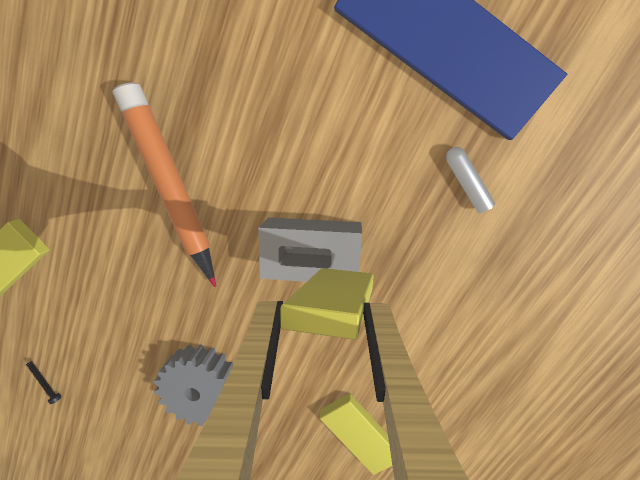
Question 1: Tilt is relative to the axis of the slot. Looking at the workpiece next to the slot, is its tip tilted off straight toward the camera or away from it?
Its tip is tilted off away from the camera.
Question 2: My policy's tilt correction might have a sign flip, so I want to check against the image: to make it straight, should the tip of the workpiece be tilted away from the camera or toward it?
The tip should be tilted toward the camera.
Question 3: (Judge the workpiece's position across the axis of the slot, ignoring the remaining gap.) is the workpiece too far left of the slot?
no
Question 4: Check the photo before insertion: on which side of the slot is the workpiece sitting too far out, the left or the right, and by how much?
The right, 21.3 mm
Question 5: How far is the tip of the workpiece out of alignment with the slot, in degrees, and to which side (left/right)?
9 degrees, right
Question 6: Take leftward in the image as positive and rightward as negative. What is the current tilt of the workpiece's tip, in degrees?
-9°
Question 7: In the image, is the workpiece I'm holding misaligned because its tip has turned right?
Yes
